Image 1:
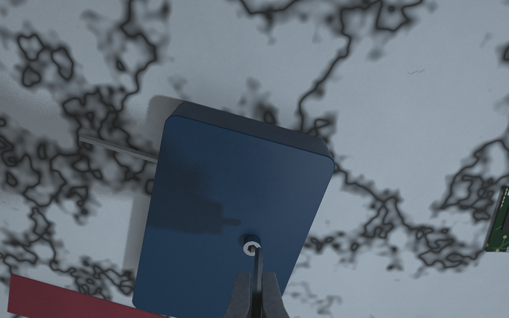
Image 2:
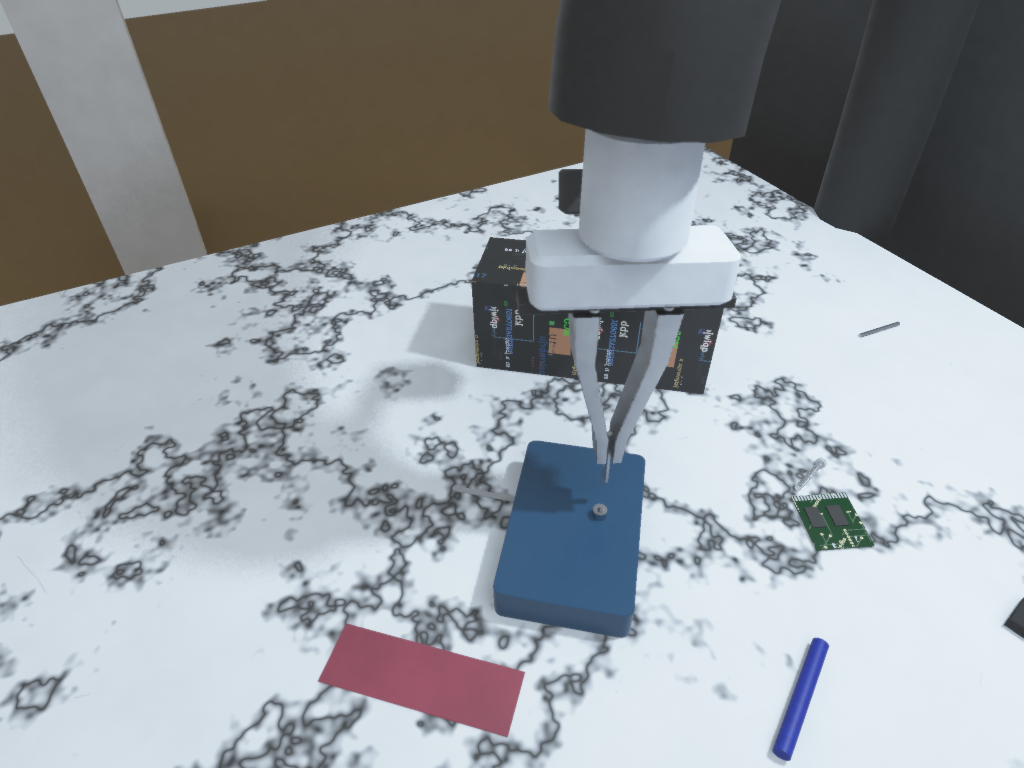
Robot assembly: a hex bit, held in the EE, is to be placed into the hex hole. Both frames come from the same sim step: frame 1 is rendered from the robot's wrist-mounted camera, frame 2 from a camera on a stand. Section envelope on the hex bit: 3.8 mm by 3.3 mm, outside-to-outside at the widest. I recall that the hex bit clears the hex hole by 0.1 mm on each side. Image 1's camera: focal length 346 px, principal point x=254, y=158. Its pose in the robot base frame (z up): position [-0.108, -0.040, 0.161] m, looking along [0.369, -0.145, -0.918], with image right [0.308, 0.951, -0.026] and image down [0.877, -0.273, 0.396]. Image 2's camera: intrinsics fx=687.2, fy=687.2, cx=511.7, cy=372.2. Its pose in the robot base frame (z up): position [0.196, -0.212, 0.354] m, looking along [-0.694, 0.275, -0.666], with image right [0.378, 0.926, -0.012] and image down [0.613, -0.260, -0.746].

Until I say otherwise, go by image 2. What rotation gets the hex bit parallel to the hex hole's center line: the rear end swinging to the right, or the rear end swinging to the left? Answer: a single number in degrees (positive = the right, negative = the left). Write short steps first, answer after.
Leading end at x=604, y=481
30 mm back along its center line: x=608, y=446
If it were straight, that would be at x=609, y=445
The difference has a component of 0.9 px to the left
At about 1.85 px/mm, that's 0.9 / 1.85 = 0.5 mm
Its rear end leans asin(0.5 / 30) = 1° that way, so its leading end points to the right
=> 1

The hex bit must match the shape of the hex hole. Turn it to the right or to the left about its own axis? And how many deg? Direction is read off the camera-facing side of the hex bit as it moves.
Hard to tell from this view: somewhere between 47° left and 11° left. A closer look or another angle would help.

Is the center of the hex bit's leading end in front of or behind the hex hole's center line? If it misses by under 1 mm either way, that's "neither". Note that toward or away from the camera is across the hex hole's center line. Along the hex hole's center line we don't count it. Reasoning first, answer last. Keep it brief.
Image 2: leading end at x=604, y=481, hex hole at x=600, y=509
Image 1: leading end at x=259, y=250, hex hole at x=252, y=248
Let g be the gap along the axis, d the offset away from image 2's camera, and s the offset to the right in image 2
s ≈ 0.7 mm
In image 2 it looks 16.4 mm out along the axis: 0.61 g + 0.79 d = 16.4
In image 1 it looks 0.4 mm out along the axis: 0.61 g - 0.77 d + 0.17 s = 0.4
Solving: g = 13.5 mm, d = 10.3 mm
=> behind

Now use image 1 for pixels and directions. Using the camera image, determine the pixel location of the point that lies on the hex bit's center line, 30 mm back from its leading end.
x=256, y=307

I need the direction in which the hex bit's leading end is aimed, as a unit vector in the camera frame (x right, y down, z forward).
[0.05, -0.41, 0.91]

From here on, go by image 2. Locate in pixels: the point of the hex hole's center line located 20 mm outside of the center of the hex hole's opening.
x=602, y=487

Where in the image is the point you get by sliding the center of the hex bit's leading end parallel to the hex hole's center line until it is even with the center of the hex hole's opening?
x=603, y=495

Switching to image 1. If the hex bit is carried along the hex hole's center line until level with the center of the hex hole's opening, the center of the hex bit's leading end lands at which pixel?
x=259, y=231
